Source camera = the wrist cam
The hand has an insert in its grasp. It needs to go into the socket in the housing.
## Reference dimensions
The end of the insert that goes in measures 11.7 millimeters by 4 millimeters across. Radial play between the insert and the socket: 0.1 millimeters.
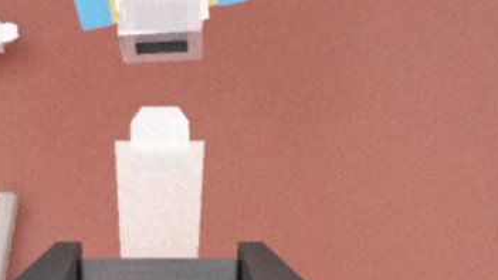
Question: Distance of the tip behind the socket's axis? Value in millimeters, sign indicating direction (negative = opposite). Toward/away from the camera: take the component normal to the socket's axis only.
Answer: -3

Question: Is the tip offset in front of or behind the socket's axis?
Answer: in front

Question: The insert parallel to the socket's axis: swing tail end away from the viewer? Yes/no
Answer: yes

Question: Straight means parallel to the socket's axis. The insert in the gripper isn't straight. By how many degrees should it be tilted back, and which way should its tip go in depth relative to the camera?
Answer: 2°, tip toward the camera

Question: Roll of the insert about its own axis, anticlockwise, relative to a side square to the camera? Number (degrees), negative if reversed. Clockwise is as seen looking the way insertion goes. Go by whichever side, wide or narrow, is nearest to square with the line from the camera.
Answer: 0

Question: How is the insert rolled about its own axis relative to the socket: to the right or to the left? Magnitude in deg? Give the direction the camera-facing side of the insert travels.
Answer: right, 4°

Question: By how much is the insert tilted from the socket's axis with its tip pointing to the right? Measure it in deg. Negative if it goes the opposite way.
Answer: 0
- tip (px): (160, 110)
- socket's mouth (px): (161, 47)
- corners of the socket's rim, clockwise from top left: (134, 42), (187, 40), (188, 52), (136, 54)
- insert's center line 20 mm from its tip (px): (159, 194)
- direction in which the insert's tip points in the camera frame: [0.00, -0.91, 0.42]
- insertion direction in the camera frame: [0.00, -0.93, 0.38]
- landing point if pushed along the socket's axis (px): (160, 37)
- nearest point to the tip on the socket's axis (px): (161, 119)
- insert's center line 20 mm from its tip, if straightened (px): (159, 196)
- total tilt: 2°
